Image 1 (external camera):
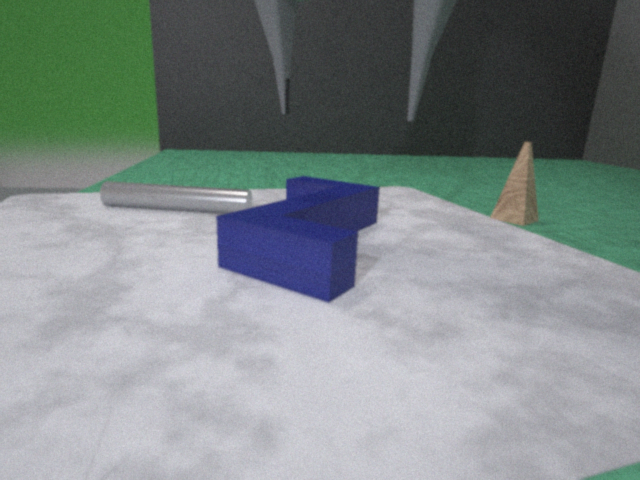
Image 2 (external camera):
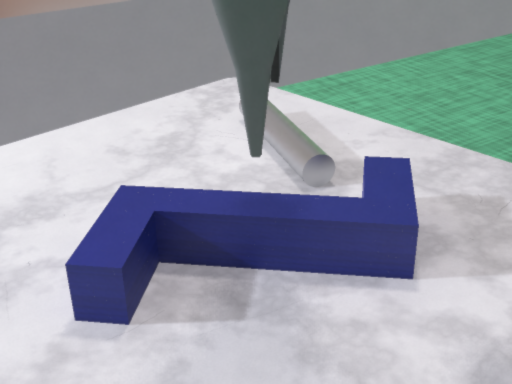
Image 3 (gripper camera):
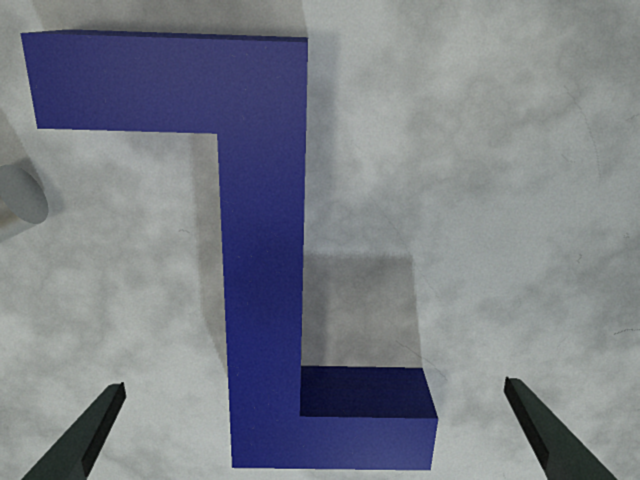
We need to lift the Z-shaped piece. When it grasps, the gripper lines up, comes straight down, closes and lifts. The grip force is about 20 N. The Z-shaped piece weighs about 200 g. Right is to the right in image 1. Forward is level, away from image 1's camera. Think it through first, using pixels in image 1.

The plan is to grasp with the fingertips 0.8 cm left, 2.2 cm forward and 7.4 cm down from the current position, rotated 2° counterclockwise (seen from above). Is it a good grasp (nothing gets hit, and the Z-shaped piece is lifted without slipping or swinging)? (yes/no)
Open fingertips: [277, 208] and [380, 227]
Their height above the table: 1.4 cm
Way in: clear.
The fingers overlap it by 1.8 cm from their tips.
Width at the pads: 2.6 cm
Once gripped, the pads press on it head-on.
Weight: about 200 g
Center of mass: [312, 220], 2.0 cm horizontally from the middle of where it's gripped
The pads can hold that.
Answer: yes
